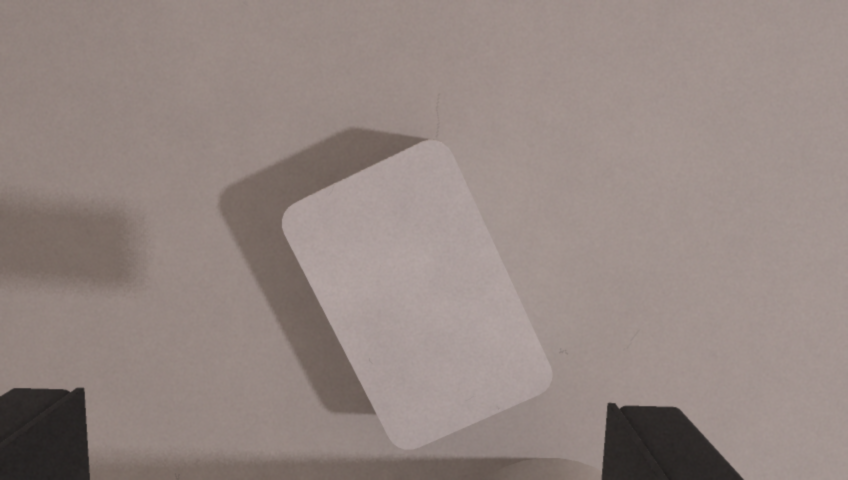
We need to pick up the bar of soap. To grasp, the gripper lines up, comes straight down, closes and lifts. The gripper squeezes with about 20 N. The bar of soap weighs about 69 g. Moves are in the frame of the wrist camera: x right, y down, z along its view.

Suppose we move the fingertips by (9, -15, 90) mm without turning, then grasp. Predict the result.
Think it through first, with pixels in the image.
Open fingertips: (291, 292) and (545, 299)
Their height above the table: 19 mm
Way in: clear.
The fingers overlap it by 4 mm from their tips.
Width at the pads: 65 mm
Once gripped, the pads press on it about 15° from head-on.
Weight: about 69 g
Center of mass: (420, 291), 1 mm horizontally from the middle of where it's gripped
The pads can hold that.
Answer: It's held firmly, and lifts cleanly.
